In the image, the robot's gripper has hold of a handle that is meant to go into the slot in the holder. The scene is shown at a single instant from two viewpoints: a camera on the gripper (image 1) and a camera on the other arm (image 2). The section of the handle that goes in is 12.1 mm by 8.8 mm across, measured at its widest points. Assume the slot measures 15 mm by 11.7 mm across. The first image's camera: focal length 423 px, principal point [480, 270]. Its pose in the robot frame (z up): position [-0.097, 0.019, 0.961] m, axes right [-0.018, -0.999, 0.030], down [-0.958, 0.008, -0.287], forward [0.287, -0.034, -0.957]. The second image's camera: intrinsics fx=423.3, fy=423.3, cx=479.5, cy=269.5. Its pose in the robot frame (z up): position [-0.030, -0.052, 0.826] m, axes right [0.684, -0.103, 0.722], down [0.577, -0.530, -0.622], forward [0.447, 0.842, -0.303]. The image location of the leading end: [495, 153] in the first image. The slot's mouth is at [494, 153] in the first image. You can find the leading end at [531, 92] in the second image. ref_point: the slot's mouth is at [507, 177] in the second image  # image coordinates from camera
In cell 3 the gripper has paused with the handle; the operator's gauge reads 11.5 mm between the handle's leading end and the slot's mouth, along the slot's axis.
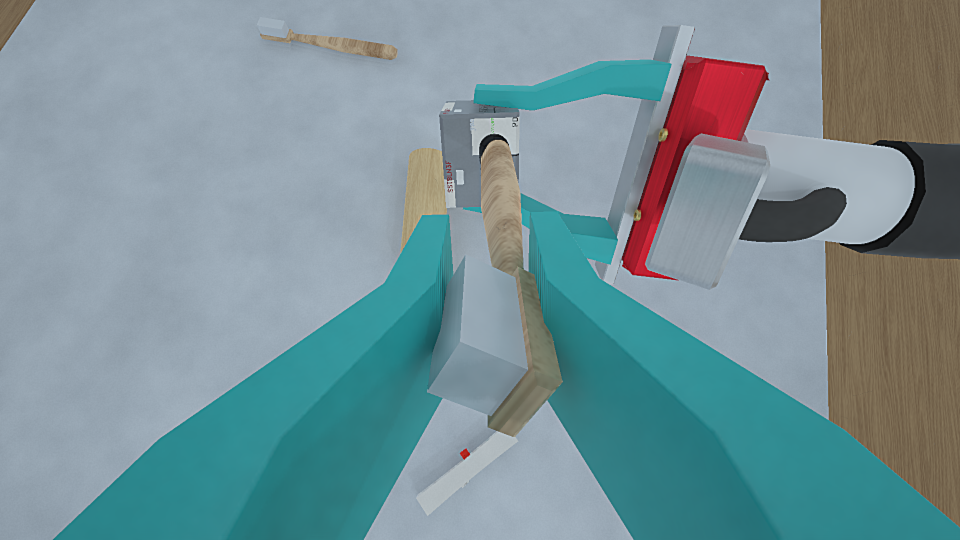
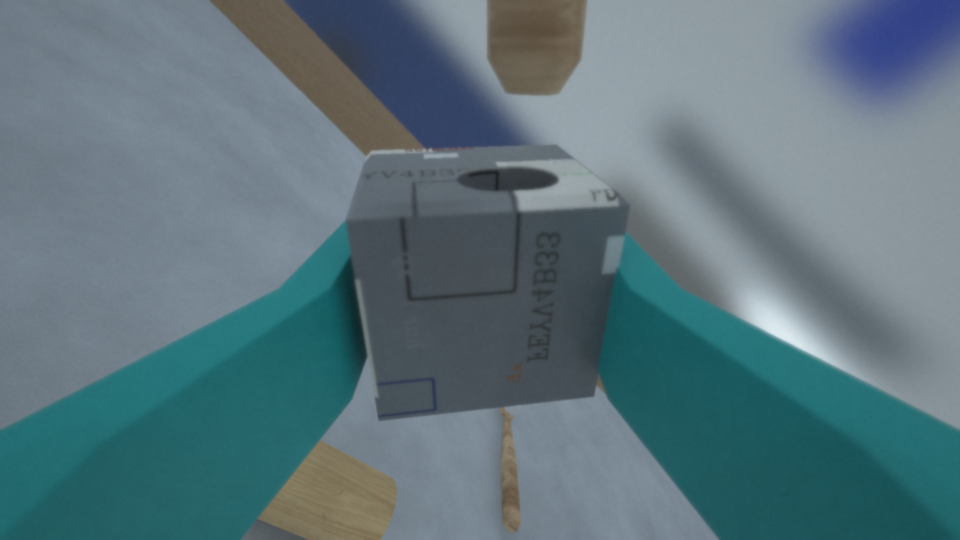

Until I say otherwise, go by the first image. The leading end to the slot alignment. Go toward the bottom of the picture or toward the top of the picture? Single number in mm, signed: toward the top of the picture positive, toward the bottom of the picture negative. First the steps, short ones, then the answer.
Leading end at [495, 153], slot at [494, 153]
Gap along the axis ≈ 11.5 mm
Pushed straight in, it lands at [494, 146]
Its miss has a component of 7.5 px toward the top of the picture
Scale that way ≈ 2.64 px/mm
Offset = 7.5 / 2.64 = 2.8 mm
Answer: -2.8

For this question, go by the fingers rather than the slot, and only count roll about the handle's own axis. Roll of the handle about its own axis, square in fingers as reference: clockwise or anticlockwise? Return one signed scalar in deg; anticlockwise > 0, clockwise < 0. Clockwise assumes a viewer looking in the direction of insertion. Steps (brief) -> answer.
Across its leading end, its midline runs from [488, 150] to [501, 157]
Square in the fingers, that would run from [487, 154] to [502, 153]
So it's rolled about 30° clockwise
Answer: -30

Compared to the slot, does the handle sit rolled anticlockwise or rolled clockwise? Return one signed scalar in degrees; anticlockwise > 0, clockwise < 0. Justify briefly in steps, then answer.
Across its leading end, its midline runs from [488, 150] to [501, 157]
Matched to the slot, that would run from [487, 154] to [502, 153]
So it's rolled about 30° clockwise
Answer: -30

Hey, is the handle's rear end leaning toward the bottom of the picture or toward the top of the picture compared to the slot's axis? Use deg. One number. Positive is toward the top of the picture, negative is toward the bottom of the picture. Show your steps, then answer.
Leading end at [495, 153]
50 mm back along its center line: [501, 205]
If it were straight, that would be at [499, 203]
The difference has a component of 2.4 px toward the bottom of the picture
At about 3.72 px/mm, that's 2.4 / 3.72 = 0.6 mm
Its rear end leans asin(0.6 / 50) = 1° that way, so its leading end points toward the top of the picture
Answer: -1

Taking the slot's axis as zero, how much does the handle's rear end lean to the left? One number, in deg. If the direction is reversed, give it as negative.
-1

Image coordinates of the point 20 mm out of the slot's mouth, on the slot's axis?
[495, 168]

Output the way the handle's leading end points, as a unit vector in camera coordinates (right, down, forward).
[0.00, -0.50, 0.86]

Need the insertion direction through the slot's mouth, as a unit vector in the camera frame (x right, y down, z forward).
[0.01, -0.49, 0.87]

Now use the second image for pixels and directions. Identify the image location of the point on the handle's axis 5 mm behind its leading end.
[534, 50]

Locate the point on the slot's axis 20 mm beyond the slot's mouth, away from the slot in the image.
[513, 18]

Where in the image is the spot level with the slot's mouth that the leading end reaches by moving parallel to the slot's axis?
[526, 177]
